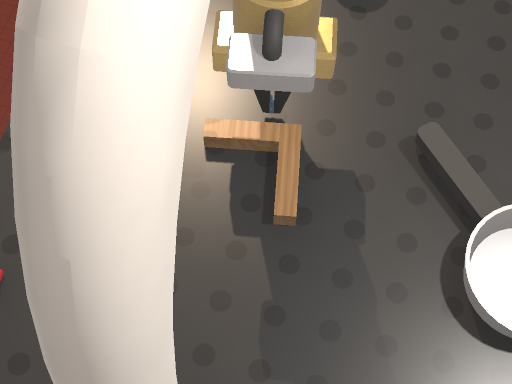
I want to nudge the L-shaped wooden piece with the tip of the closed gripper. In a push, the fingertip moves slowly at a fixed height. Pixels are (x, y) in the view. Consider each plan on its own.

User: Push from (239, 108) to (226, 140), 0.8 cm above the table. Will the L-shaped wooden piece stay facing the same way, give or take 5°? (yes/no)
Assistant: no

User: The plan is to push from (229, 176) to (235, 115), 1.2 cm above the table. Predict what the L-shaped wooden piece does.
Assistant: It slides, and turns clockwise by about 25° (seen from above).

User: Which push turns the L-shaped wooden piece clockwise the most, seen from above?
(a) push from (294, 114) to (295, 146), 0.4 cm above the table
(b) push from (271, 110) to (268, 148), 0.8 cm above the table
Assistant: (a)

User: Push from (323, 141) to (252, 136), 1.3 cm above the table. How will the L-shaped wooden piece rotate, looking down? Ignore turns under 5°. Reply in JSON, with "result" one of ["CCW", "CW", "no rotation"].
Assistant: {"result": "CCW"}

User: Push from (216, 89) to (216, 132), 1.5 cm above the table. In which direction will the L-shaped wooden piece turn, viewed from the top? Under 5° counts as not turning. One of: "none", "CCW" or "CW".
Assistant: CCW

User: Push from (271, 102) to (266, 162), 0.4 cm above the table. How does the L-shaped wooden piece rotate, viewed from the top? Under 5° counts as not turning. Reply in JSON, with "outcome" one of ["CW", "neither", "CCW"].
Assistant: {"outcome": "neither"}

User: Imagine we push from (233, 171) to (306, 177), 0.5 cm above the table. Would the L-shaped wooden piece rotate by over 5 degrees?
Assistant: Yes

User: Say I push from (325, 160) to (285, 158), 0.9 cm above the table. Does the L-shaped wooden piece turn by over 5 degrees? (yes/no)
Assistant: no

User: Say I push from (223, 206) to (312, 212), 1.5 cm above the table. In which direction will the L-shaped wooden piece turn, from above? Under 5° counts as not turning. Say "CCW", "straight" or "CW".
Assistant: CCW

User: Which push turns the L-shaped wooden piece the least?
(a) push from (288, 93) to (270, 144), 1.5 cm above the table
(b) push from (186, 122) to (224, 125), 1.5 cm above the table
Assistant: (a)

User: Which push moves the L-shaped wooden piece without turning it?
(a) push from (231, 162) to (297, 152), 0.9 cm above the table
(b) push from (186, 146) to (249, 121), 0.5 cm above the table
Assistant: (a)
